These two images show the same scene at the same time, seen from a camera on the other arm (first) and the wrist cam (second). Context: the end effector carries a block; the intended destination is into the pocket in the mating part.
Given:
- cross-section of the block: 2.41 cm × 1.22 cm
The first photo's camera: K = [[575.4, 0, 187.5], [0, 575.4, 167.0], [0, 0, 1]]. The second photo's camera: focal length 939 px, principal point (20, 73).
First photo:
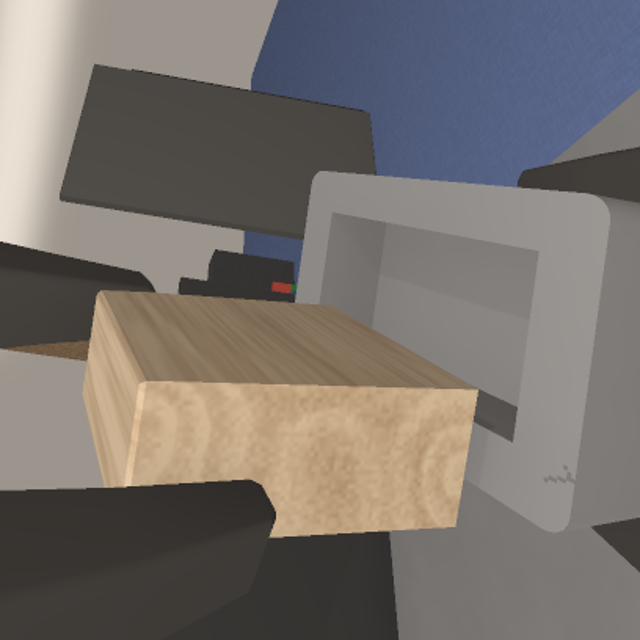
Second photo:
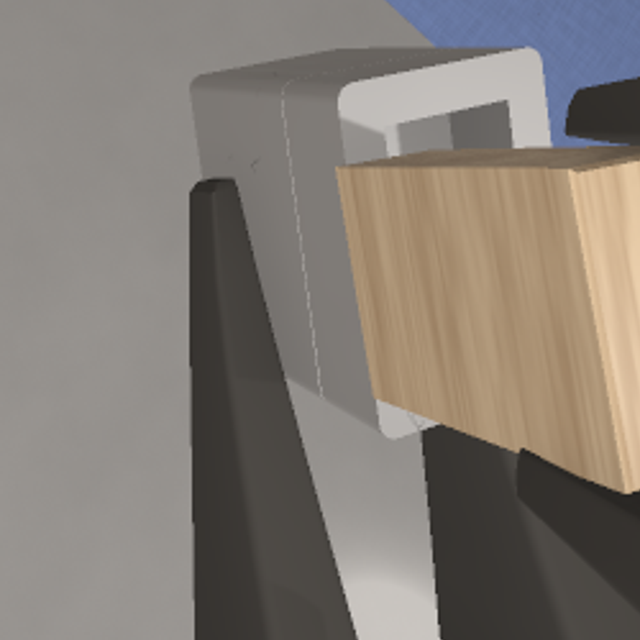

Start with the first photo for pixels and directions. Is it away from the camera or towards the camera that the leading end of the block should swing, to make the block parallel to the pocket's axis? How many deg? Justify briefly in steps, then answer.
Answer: Leading end at (385, 395)
30 mm back along its center line: (107, 389)
If it were straight, that would be at (117, 404)
The difference has a component of 12.5 px away from the camera
At about 3.6 px/mm, that's 12.5 / 3.6 = 3.5 mm
Its back end leans asin(3.5 / 30) = 7° that way, so its leading end points towards the camera
Answer: 7° away
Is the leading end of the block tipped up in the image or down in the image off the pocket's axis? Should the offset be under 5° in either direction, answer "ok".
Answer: ok
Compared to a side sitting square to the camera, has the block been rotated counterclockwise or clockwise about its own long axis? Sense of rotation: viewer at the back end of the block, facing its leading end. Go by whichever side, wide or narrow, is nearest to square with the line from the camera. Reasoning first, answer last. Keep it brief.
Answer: Across its leading end, its midline runs from (376, 451) to (394, 339)
Square to the camera, that would run from (391, 459) to (380, 336)
So it's rolled about 24° clockwise
Answer: Clockwise
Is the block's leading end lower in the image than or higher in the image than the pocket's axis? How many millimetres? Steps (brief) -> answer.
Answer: Leading end at (385, 395), pocket at (403, 303)
Gap along the axis ≈ 1.6 mm
Pushed straight in, it lands at (397, 395)
Its miss has a component of 92.8 px down in the image
Scale that way ≈ 9.7 px/mm
Offset = 92.8 / 9.7 = 9.6 mm
Answer: 9.6 mm lower
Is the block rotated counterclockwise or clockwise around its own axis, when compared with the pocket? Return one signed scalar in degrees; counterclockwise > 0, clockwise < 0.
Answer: -2
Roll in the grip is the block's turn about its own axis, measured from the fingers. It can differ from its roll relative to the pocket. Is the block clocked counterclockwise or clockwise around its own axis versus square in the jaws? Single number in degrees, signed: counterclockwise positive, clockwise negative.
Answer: 16
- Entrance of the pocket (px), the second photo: (462, 239)
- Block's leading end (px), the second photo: (400, 270)
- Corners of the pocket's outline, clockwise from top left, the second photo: (384, 126), (507, 99), (536, 345), (416, 383)
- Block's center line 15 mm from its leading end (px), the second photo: (508, 288)
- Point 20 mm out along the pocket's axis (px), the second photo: (627, 282)
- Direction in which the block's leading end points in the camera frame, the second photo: [-0.27, 0.09, 0.96]
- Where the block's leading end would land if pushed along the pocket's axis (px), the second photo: (390, 267)
